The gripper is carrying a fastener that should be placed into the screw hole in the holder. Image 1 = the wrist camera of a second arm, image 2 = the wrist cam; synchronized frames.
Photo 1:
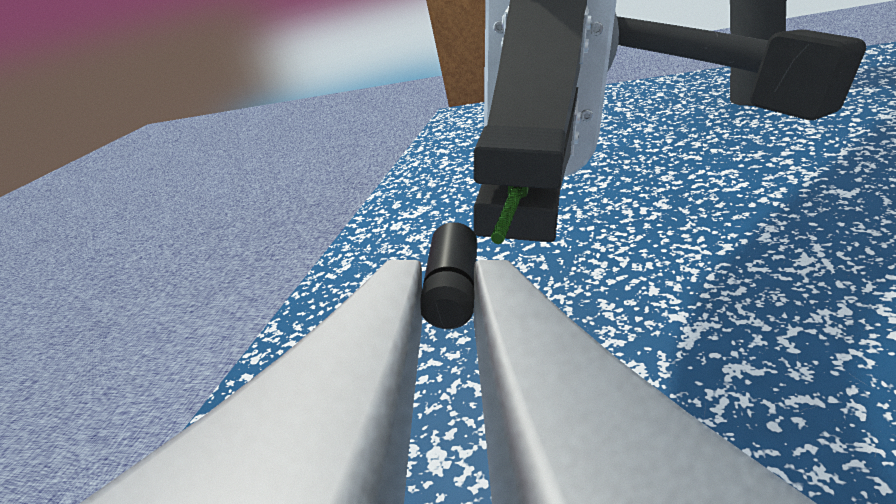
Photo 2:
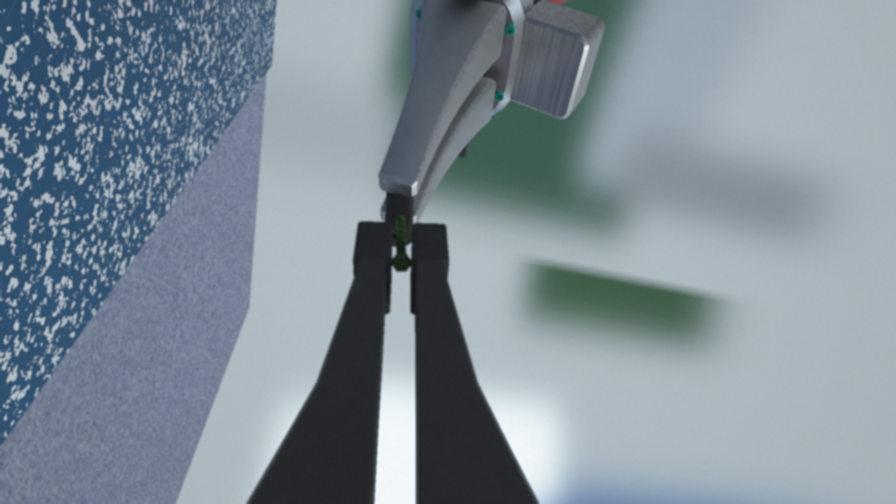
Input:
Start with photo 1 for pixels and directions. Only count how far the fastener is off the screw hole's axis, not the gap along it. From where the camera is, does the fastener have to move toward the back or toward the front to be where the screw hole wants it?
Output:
back
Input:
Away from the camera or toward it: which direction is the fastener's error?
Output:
Toward the camera.
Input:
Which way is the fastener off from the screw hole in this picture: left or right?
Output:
right
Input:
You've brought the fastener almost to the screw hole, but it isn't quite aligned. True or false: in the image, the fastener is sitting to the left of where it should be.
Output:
False
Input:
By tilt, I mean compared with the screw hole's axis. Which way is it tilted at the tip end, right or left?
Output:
left
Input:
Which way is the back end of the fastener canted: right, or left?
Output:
It's canted right.
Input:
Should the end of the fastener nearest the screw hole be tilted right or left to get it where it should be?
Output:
right
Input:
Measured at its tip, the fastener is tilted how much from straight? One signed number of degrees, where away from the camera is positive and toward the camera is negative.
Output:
+2°
